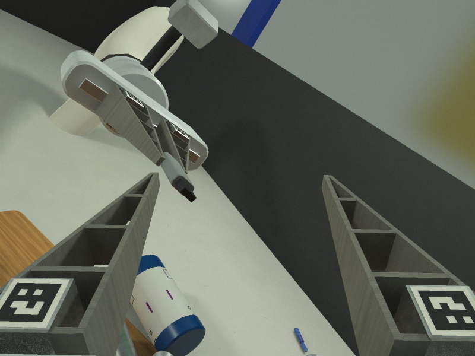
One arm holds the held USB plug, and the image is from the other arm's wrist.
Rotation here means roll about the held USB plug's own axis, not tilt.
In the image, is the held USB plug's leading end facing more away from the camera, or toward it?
Toward
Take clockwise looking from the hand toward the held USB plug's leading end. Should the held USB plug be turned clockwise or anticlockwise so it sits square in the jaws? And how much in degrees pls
Clockwise, 11°
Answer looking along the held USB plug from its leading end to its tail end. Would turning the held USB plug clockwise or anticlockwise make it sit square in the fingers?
Anticlockwise
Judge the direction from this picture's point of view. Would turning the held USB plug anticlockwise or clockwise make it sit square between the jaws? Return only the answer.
Anticlockwise
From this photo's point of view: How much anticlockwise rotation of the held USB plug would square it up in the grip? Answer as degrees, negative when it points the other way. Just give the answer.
11
